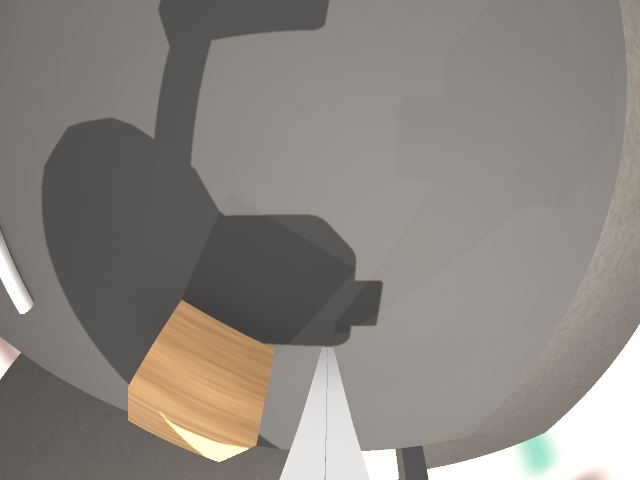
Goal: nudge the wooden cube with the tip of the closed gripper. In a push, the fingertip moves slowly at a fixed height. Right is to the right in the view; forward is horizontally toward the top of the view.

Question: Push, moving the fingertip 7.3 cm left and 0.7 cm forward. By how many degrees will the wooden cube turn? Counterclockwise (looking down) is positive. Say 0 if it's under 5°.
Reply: 18

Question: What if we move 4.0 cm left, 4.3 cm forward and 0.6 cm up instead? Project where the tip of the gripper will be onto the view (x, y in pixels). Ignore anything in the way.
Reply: [232, 290]
